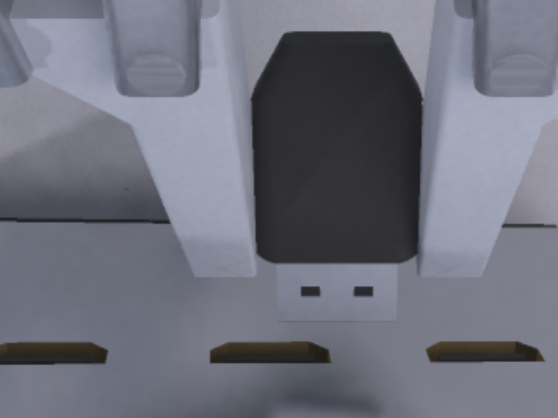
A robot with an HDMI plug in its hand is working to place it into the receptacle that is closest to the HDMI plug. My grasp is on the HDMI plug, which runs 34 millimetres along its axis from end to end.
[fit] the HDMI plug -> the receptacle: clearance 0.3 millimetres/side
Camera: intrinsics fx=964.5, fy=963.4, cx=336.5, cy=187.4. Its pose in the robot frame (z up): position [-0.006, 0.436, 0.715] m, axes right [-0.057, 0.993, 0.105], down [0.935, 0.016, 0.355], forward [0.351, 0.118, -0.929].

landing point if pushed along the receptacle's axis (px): (334, 359)
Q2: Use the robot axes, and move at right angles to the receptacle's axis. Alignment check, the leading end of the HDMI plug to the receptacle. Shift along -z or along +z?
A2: -z
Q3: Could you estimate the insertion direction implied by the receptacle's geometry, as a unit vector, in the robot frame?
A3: [1.00, 0.00, 0.00]
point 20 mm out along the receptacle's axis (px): (275, 201)
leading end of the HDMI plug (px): (336, 314)
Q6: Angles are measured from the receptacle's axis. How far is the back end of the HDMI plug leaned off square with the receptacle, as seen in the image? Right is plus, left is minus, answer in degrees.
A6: -3°
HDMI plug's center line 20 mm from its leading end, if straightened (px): (347, 157)
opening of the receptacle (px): (270, 352)
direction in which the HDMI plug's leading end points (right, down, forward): [0.00, 0.93, 0.36]
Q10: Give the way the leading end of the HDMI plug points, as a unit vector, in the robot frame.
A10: [1.00, 0.06, 0.00]
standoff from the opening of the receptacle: 6 mm
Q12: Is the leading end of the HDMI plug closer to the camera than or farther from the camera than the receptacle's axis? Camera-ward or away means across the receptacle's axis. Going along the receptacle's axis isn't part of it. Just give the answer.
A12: closer
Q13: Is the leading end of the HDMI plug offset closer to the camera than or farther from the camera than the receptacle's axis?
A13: closer
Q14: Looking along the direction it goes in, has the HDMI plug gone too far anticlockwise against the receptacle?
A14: No
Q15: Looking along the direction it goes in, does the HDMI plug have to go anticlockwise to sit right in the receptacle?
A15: Yes
